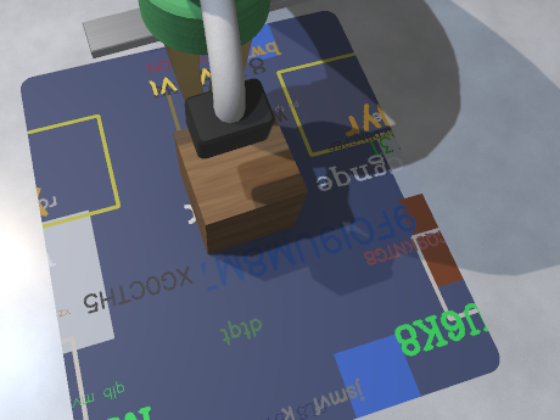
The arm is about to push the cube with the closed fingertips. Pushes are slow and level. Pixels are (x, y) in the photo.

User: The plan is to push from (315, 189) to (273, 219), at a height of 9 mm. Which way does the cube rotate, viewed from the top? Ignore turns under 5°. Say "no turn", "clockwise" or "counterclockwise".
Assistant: clockwise

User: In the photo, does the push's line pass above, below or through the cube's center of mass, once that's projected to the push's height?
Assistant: Below it

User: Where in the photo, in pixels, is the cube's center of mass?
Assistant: (237, 182)

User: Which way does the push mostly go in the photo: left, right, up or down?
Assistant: left
